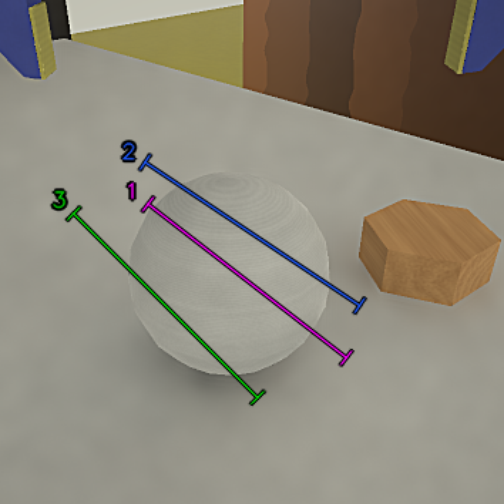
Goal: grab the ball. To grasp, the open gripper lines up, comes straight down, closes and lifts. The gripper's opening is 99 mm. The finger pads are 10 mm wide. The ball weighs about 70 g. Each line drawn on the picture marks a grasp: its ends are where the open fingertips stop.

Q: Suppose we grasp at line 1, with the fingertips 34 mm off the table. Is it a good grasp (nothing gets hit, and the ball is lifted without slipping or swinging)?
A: Yes
